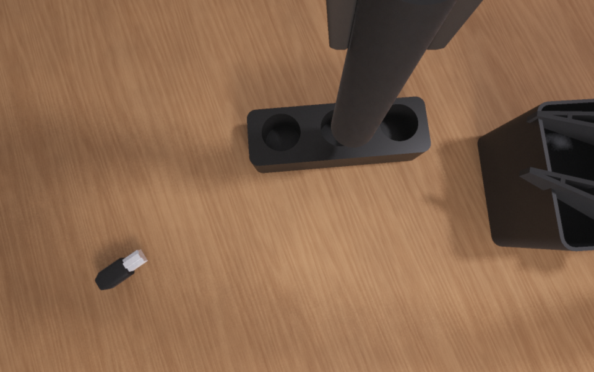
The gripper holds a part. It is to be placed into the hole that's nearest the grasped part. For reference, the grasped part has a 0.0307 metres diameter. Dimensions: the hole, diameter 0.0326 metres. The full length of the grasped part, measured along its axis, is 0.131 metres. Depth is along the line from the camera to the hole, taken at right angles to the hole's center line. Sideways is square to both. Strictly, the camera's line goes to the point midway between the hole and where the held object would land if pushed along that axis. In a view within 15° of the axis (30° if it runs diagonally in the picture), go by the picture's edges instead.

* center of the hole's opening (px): (340, 127)
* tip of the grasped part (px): (352, 126)
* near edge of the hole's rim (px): (332, 144)
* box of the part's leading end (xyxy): [331, 106, 374, 147]
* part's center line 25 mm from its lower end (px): (358, 111)
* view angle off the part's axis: 23 degrees
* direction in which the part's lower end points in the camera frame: [0.01, 0.19, 0.98]
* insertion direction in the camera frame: [0.00, 0.15, 0.99]
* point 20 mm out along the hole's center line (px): (343, 118)
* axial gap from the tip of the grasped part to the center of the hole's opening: 40 mm
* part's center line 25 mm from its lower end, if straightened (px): (359, 113)
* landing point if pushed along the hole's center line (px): (345, 142)
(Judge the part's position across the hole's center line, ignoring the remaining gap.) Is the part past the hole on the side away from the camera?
No
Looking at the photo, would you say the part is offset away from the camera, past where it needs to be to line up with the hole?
No
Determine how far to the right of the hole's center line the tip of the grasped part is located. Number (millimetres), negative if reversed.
9
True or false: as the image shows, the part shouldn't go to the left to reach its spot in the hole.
False
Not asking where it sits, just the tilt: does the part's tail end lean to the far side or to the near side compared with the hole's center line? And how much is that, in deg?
2 degrees to the far side
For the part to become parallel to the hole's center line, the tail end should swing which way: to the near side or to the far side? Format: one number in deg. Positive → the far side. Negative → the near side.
-2
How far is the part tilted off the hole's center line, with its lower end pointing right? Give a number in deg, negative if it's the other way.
1
